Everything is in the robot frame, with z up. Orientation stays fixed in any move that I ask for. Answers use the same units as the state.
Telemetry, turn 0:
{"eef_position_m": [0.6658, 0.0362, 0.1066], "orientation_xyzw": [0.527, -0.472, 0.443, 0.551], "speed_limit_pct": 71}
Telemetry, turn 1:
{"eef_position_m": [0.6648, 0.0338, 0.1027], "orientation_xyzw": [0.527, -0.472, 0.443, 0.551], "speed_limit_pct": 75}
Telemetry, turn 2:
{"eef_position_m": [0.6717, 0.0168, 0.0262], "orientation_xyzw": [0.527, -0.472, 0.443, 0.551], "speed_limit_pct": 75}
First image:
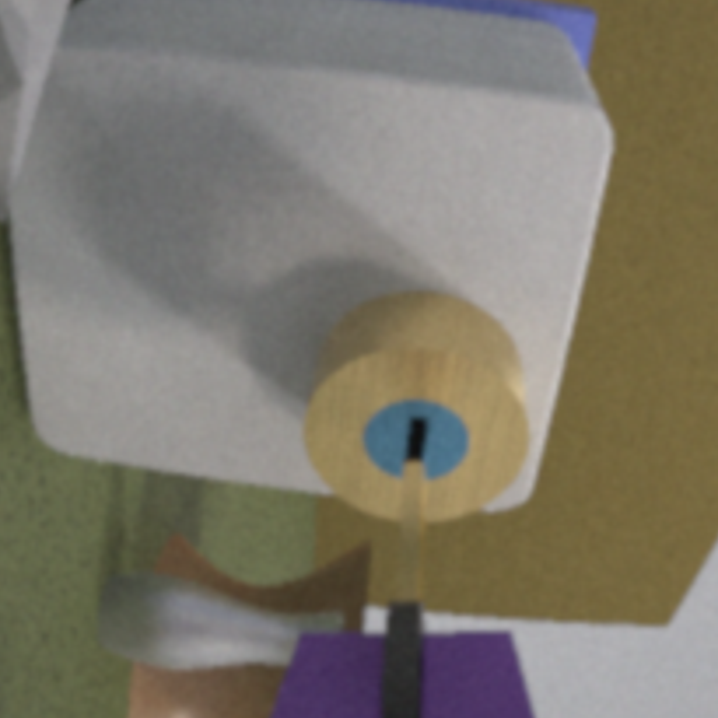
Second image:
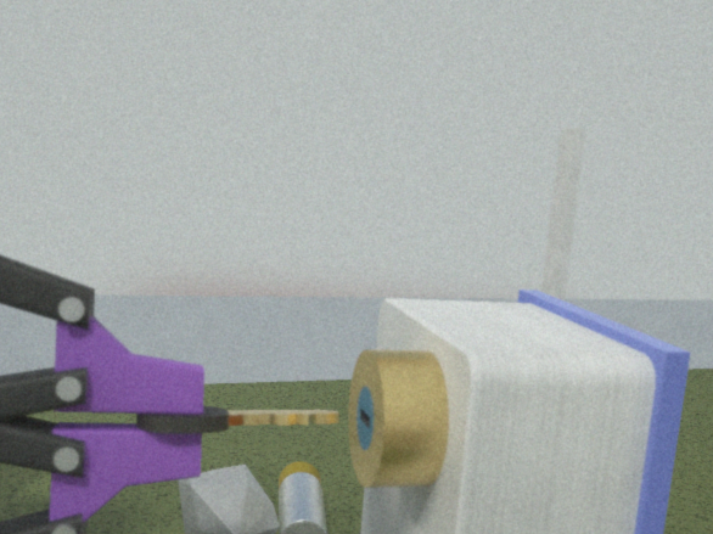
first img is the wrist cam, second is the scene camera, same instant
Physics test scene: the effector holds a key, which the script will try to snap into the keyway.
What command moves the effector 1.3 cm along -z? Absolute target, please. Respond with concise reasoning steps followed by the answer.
Now at [0.6717, 0.0168, 0.0262]
Move by [0.0000, 0.0000, -0.0130]
x: 0.6717 + 0.0000 = 0.6717
y: 0.0168 + 0.0000 = 0.0168
z: 0.0262 - 0.0130 = 0.0132
Final answer: [0.6717, 0.0168, 0.0132]

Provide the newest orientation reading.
[0.527, -0.472, 0.443, 0.551]

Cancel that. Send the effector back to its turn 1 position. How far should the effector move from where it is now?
[-0.0069, 0.0170, 0.0765]
